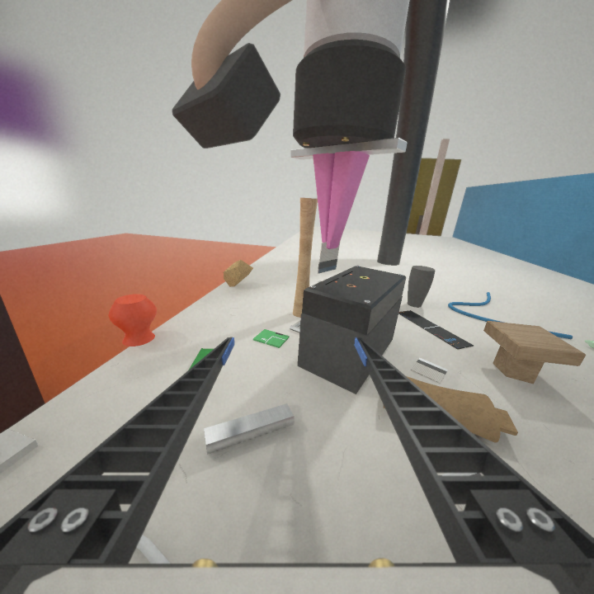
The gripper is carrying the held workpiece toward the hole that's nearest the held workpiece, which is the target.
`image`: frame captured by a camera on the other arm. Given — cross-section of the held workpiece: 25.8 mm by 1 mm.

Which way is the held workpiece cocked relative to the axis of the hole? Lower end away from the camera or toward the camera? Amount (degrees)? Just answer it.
1 degree away
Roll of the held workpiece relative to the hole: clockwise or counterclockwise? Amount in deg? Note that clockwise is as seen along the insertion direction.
9 degrees clockwise
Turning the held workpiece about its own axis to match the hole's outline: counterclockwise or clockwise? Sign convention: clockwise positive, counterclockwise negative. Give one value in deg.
-9
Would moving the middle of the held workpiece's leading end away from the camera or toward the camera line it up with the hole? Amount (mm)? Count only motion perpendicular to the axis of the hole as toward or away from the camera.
Can't tell exactly from this view: probably between 7.0 mm toward and 6.0 mm away. A closer look or another angle would help.
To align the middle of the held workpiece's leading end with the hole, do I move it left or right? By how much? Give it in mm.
5.5 mm right
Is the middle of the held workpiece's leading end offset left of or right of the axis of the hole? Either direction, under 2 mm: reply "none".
Left
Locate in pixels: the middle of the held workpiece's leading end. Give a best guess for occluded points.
(327, 271)
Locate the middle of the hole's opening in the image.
(332, 281)
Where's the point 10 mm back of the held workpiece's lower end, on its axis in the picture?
(328, 260)
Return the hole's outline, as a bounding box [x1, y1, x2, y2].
[324, 277, 339, 284]
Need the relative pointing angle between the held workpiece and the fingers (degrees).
2
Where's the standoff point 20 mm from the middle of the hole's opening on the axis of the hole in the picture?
(334, 259)
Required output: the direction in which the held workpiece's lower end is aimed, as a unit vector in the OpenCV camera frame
[-0.09, 0.92, 0.39]
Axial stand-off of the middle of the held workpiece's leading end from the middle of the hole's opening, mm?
7.9 mm
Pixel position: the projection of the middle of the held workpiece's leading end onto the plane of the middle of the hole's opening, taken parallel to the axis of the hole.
(326, 279)
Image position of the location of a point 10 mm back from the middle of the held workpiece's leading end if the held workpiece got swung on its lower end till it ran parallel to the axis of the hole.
(328, 260)
